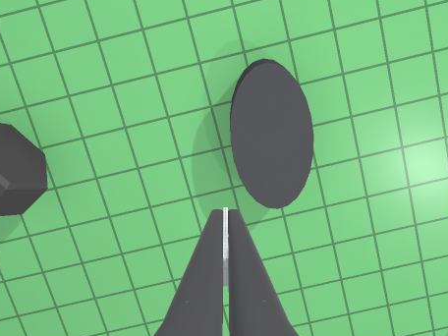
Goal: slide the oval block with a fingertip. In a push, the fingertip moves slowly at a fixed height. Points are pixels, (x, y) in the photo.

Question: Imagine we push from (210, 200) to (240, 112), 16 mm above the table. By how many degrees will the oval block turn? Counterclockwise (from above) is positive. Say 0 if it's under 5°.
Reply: -17
